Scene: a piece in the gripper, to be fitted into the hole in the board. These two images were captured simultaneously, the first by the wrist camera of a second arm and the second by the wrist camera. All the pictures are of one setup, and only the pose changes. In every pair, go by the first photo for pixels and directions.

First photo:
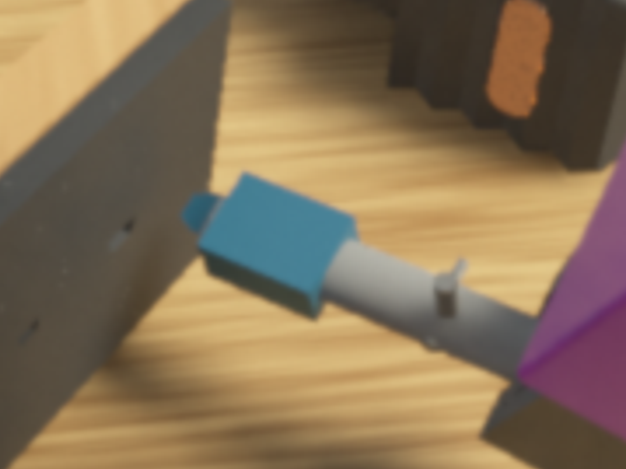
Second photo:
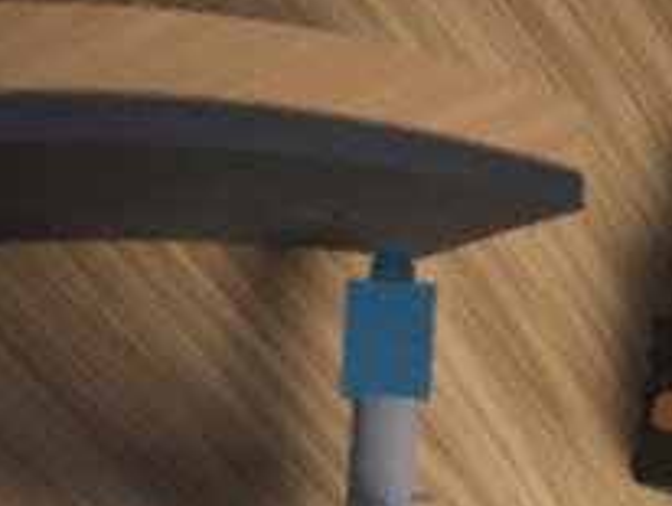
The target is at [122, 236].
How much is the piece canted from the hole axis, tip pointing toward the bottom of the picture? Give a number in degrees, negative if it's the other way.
-2
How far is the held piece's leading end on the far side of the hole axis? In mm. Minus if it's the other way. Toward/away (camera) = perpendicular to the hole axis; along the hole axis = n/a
8.6
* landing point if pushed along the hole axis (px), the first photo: [164, 198]

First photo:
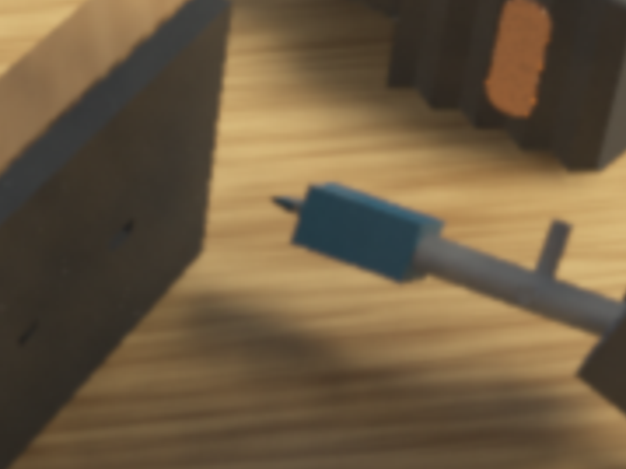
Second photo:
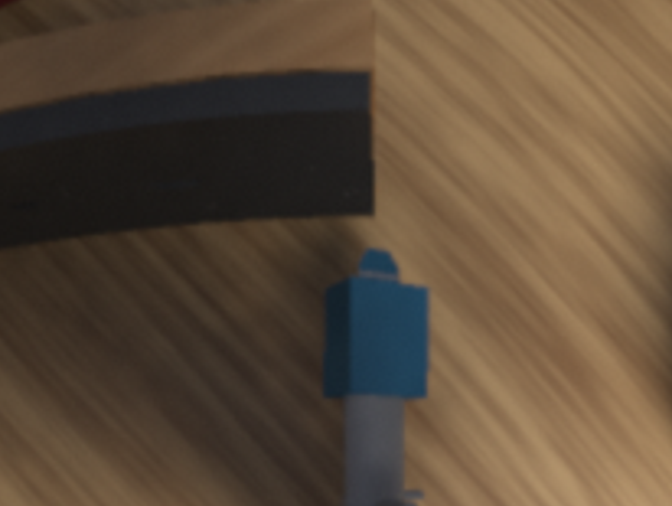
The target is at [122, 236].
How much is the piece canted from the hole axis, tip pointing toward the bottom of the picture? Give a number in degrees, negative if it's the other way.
0
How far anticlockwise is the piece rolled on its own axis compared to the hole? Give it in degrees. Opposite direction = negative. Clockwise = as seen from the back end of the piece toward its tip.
-29
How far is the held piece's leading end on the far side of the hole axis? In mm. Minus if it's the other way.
22.1
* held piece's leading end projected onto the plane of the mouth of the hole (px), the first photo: [213, 176]
